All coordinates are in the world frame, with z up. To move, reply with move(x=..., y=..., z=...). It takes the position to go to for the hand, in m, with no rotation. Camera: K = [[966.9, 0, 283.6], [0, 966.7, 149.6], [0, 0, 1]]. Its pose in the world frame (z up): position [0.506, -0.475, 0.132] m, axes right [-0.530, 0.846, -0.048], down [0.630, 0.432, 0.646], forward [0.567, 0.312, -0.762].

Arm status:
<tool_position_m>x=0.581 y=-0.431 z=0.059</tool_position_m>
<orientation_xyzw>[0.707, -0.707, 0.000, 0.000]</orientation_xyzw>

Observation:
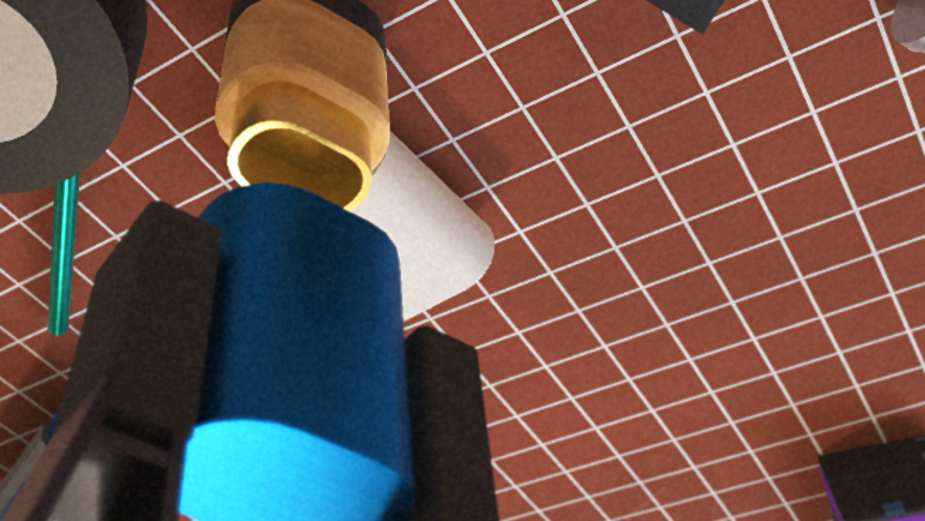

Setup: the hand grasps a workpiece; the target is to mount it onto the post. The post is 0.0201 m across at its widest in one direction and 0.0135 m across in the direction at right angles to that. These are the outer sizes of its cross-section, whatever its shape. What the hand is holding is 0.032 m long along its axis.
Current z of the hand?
0.059

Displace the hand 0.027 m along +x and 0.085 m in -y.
move(x=0.608, y=-0.516, z=0.059)

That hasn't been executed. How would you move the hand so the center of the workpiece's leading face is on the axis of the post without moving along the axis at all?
move(x=0.581, y=-0.431, z=0.059)
